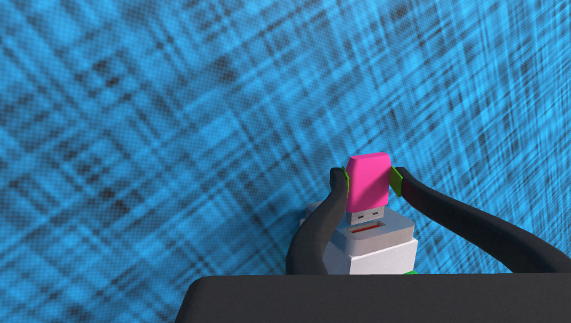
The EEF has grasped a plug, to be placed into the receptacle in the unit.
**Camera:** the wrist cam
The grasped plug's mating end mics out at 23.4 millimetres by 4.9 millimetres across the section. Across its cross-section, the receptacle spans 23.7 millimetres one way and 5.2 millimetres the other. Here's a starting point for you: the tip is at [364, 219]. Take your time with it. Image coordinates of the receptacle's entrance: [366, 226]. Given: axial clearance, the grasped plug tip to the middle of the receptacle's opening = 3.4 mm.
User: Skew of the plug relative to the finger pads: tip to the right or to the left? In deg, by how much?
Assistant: 1 degree left
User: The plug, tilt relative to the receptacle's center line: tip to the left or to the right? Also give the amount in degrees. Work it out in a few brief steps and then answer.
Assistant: Tip at [364, 219]
30 mm back along its center line: [368, 169]
If it were straight, that would be at [370, 169]
The difference has a component of 2.1 px to the left
At about 1.9 px/mm, that's 2.1 / 1.9 = 1.1 mm
Its rear end leans asin(1.1 / 30) = 2° that way, so its tip points to the right
Answer: 2 degrees right
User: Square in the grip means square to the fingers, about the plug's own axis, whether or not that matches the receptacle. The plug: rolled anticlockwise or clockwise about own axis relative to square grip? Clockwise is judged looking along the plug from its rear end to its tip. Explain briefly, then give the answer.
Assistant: Across its tip, its midline runs from [348, 224] to [380, 215]
Square in the fingers, that would run from [343, 219] to [385, 220]
So it's rolled about 29° anticlockwise
Answer: Anticlockwise
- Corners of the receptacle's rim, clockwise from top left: [346, 228], [379, 221], [385, 224], [352, 233]
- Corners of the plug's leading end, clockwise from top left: [345, 222], [377, 214], [383, 217], [351, 225]
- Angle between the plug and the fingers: 93 degrees
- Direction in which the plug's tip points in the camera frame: [-0.01, 0.96, 0.28]
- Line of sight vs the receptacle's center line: 64 degrees
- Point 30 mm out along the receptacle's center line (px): [372, 176]
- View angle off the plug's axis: 65 degrees
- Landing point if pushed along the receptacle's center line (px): [364, 225]
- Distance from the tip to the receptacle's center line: 2.1 mm
